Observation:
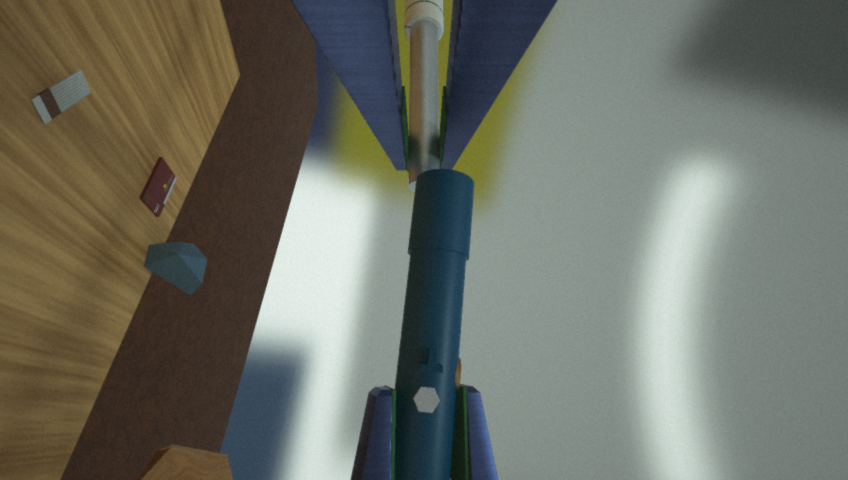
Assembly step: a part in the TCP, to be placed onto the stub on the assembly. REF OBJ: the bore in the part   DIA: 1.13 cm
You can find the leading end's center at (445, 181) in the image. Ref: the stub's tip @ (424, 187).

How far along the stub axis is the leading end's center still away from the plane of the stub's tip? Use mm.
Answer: 3.6 mm
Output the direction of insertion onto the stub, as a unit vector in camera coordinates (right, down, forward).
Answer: [0.00, -0.96, 0.28]
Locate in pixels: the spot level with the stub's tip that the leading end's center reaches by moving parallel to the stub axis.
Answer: (445, 171)
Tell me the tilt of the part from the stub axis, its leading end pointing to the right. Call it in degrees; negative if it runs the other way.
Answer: 6
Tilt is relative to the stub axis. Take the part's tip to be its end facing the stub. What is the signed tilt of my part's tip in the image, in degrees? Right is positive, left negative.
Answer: 6°
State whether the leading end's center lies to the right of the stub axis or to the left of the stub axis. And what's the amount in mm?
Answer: Right, 6.8 mm
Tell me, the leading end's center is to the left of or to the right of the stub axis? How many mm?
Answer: Right, 6.8 mm
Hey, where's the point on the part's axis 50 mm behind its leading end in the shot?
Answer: (429, 352)
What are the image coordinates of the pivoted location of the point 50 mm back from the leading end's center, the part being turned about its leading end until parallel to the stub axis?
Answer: (448, 353)
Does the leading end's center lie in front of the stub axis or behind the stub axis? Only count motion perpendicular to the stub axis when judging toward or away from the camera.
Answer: In front
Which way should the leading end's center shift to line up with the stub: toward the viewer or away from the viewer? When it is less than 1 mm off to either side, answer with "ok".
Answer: Away
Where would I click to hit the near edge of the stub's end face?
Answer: (423, 180)
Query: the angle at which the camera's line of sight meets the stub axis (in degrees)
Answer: 65°
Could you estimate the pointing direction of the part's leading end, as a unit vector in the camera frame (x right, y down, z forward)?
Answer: [0.10, -0.96, 0.27]
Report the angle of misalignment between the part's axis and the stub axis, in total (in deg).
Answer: 6°
